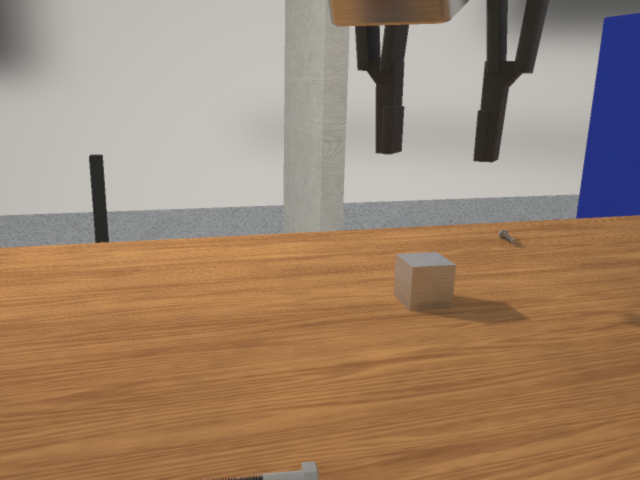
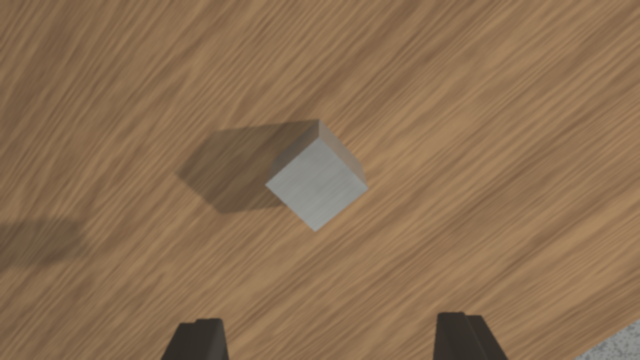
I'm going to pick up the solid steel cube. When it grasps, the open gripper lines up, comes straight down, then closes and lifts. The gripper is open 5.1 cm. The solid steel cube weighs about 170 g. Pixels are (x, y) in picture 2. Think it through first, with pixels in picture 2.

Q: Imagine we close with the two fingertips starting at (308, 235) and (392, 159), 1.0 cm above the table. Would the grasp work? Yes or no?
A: Way in: clear.
The fingers overlap it by 1.7 cm from their tips.
Width at the pads: 2.7 cm
Once gripped, the pads press on it head-on.
Weight: about 170 g
Center of mass: (317, 173), 1.3 cm horizontally from the middle of where it's gripped
The pads can hold that.
Answer: Yes
